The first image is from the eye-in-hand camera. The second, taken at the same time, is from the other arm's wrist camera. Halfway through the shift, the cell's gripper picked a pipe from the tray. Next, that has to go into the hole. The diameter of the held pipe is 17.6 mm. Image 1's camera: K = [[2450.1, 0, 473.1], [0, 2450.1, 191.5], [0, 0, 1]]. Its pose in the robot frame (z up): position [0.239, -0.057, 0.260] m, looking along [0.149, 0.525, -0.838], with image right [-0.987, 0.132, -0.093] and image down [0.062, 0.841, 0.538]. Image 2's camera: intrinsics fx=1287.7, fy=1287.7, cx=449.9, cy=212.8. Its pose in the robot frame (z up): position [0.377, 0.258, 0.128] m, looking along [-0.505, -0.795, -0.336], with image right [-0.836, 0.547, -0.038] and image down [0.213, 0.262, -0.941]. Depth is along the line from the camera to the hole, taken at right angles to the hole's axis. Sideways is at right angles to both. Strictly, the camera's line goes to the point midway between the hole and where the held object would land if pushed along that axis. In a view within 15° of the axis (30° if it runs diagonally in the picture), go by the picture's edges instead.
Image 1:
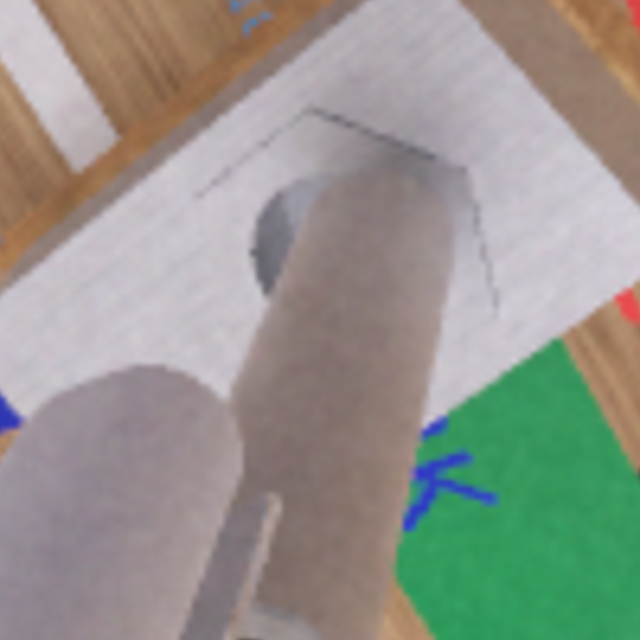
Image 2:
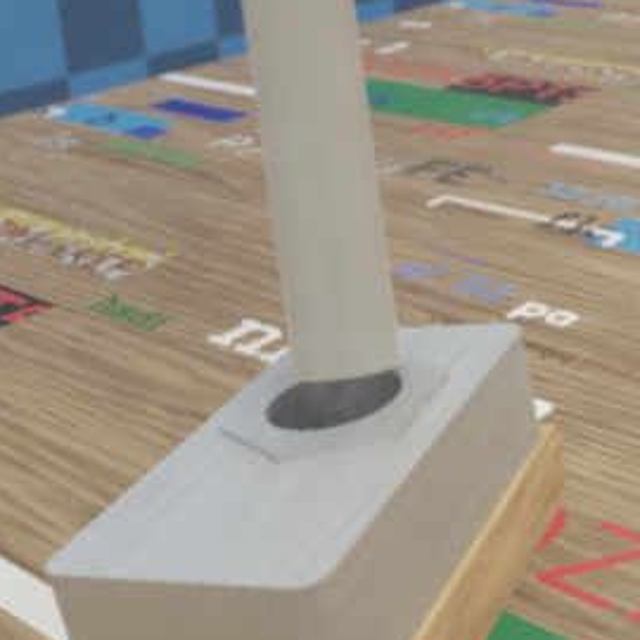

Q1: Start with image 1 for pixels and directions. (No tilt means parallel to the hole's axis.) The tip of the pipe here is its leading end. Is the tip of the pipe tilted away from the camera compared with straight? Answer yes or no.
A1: yes

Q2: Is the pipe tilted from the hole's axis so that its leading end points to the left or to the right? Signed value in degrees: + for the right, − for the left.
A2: -3

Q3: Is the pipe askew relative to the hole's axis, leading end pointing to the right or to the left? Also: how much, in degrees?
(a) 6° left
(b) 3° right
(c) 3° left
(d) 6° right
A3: c

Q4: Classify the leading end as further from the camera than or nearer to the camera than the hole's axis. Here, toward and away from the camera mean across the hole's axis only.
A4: nearer

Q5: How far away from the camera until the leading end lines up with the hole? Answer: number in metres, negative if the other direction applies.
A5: +0.0052

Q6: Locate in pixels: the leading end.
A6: [377, 245]

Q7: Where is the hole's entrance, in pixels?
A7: [344, 261]

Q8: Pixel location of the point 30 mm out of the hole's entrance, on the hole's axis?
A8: [271, 392]

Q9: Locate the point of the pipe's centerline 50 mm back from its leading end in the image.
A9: [330, 398]

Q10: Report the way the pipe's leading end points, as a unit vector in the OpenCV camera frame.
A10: [0.05, -0.26, 0.96]

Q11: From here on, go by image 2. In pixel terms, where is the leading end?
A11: [348, 369]

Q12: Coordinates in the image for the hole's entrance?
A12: [333, 397]

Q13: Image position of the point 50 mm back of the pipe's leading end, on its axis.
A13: [306, 61]

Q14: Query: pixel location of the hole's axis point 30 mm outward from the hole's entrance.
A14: [291, 219]

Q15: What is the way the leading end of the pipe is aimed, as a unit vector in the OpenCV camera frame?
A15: [0.13, 0.99, 0.05]

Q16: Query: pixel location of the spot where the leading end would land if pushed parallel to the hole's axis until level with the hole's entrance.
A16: [351, 381]

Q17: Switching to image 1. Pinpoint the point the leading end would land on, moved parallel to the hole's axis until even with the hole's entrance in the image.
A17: [382, 236]
